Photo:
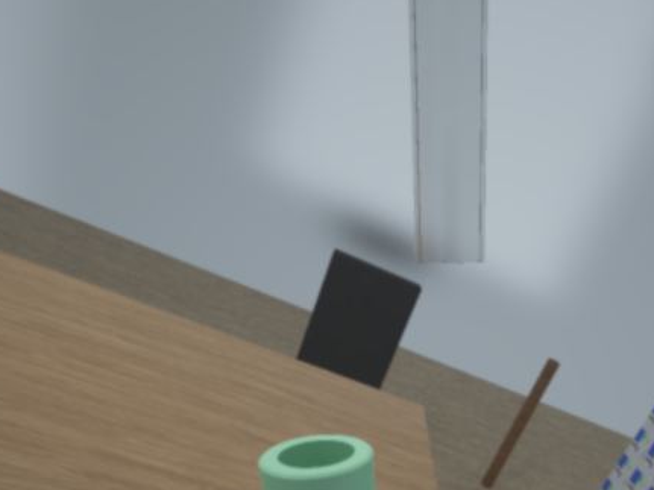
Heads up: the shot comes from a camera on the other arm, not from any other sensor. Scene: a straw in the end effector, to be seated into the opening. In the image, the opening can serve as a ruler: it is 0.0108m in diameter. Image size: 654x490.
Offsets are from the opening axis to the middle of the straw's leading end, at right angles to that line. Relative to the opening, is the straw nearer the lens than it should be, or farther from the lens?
Farther

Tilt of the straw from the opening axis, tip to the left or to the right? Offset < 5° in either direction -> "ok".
ok

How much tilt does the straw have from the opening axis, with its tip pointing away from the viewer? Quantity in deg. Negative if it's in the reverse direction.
0

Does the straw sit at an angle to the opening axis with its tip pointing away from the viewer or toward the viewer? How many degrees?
0°
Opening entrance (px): [316, 453]
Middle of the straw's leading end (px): [450, 262]
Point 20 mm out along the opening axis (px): [301, 308]
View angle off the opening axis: 69°
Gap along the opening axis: 25.1 mm
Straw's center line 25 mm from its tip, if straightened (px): [447, 32]
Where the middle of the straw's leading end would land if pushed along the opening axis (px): [452, 443]
